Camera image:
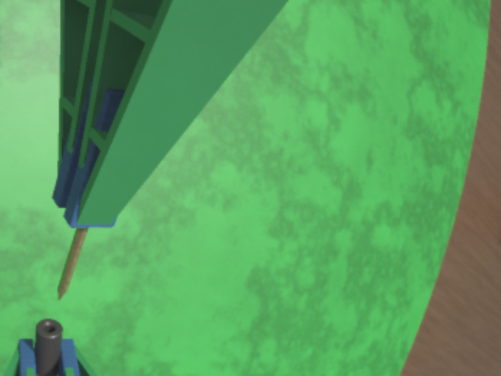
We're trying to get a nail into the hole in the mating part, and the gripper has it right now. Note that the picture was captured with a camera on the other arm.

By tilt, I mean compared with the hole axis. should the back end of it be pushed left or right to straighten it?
left

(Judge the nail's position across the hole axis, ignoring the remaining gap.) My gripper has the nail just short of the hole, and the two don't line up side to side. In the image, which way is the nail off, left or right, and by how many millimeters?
Right, 2.2 mm

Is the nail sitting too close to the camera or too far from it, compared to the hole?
Too close

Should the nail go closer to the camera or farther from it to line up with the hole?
Farther

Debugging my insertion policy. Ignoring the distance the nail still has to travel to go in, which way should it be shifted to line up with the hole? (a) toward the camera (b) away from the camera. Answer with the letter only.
b
